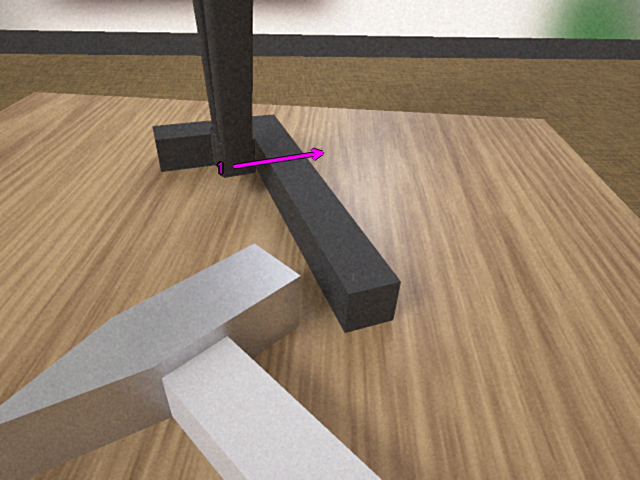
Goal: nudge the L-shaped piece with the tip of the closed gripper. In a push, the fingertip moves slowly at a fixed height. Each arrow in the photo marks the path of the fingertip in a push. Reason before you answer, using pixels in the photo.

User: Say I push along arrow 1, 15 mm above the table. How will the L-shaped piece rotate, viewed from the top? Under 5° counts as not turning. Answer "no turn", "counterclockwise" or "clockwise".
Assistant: Center of mass: (273, 180)
Path: (234, 166) to (321, 152)
Looking along the push, its line passes 12 mm left of the center of mass.
Pushing on the left turns it clockwise.
Answer: clockwise
